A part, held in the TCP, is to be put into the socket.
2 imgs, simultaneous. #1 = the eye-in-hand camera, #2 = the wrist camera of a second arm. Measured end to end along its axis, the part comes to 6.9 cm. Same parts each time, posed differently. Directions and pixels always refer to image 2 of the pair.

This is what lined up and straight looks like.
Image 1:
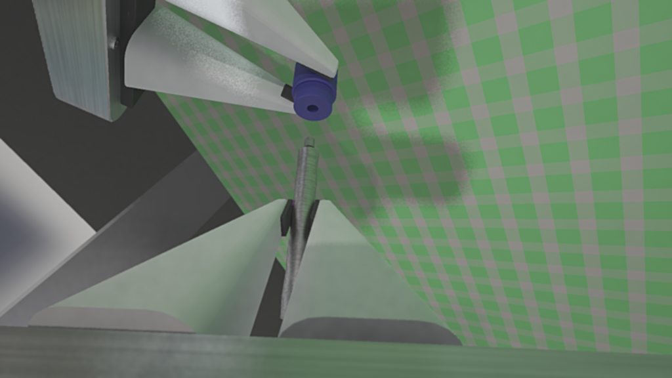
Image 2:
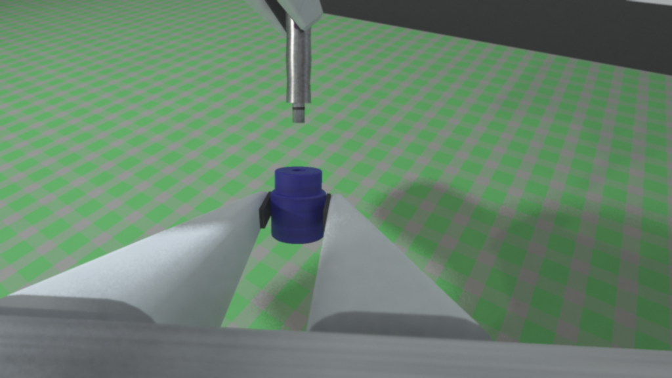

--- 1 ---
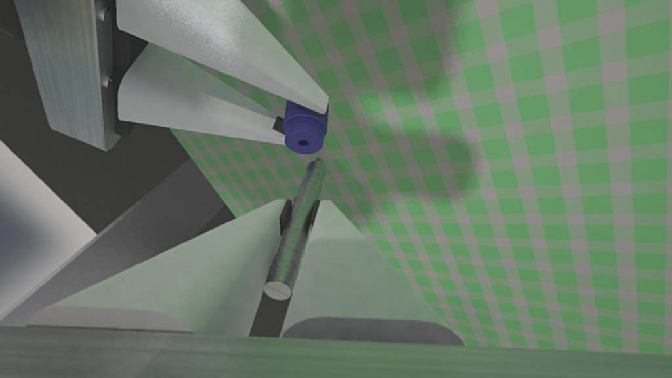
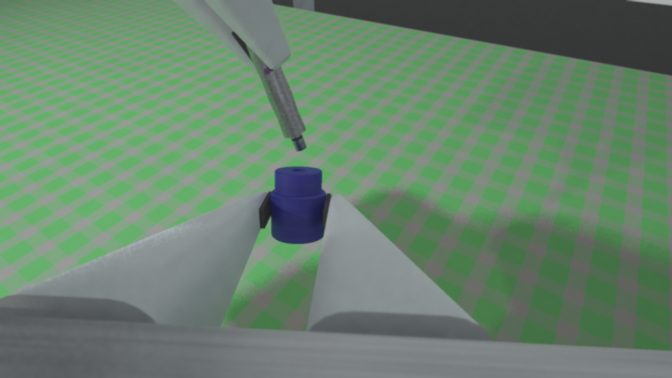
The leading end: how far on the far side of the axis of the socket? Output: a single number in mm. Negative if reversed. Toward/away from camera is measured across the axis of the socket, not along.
7.6
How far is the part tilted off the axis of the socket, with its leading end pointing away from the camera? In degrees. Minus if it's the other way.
14
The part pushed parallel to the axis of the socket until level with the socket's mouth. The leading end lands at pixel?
(301, 166)

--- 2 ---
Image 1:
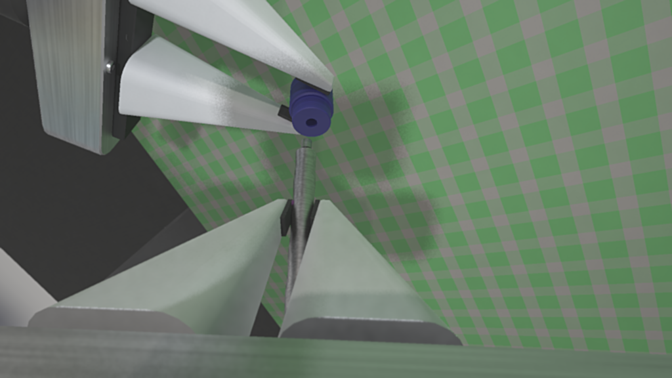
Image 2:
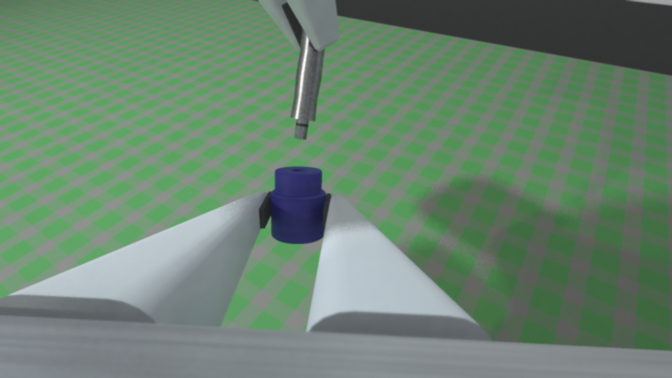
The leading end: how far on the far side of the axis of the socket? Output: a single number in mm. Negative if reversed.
-1.9
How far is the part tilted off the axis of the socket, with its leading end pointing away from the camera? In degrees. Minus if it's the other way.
0
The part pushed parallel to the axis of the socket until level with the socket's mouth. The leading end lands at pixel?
(300, 170)
